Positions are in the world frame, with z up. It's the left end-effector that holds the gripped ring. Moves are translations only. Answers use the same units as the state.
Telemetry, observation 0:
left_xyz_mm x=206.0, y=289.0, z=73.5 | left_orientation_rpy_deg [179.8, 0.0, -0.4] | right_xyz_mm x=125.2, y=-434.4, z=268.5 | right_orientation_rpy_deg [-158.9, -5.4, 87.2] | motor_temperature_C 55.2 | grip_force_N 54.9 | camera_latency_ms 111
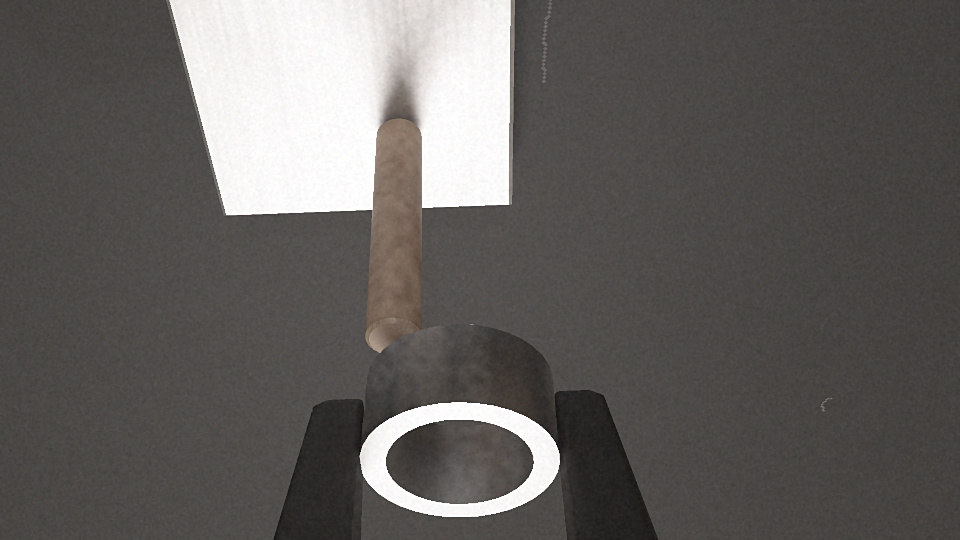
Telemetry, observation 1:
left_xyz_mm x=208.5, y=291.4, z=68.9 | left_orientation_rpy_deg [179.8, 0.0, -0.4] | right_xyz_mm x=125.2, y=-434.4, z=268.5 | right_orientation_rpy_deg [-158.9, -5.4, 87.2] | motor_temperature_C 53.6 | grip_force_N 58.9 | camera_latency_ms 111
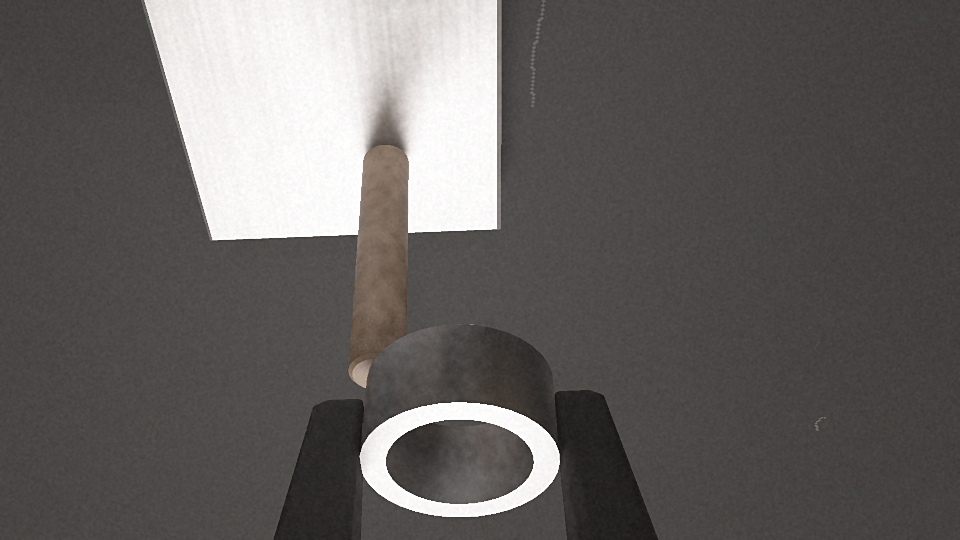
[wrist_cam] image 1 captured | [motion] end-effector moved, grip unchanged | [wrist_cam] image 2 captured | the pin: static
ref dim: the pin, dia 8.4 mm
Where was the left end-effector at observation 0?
x=206.0, y=289.0, z=73.5
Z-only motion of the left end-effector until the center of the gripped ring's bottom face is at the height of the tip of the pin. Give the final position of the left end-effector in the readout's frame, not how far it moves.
x=208.5, y=291.4, z=66.1
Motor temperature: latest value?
53.6 C
